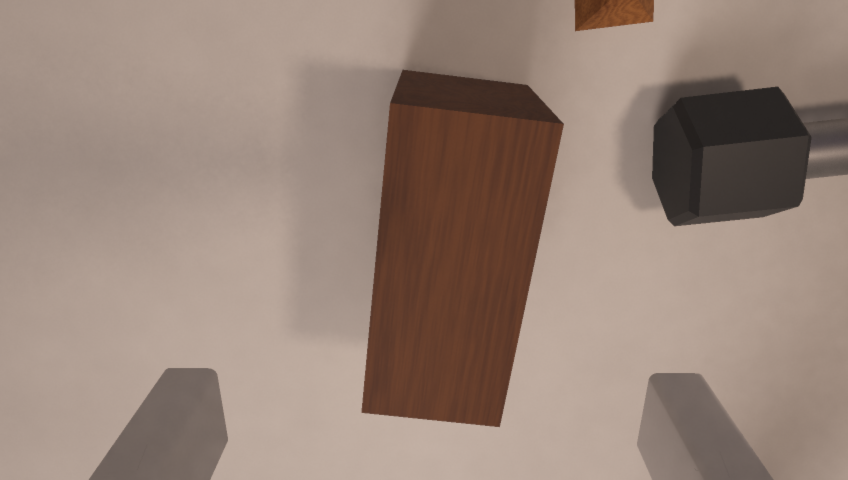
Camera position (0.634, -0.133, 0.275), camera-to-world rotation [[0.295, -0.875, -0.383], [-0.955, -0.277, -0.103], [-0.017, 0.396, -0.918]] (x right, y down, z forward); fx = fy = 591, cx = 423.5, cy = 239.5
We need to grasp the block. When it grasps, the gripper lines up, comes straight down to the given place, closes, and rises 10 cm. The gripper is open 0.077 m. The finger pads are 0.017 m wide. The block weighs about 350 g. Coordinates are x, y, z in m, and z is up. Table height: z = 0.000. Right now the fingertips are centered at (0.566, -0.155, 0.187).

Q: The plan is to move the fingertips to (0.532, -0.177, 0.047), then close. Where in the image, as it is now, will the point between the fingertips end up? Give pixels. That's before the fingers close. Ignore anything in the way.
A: (459, 266)

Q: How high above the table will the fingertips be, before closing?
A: 0.047 m

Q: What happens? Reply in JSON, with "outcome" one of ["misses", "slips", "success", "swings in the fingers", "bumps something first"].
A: {"outcome": "success"}
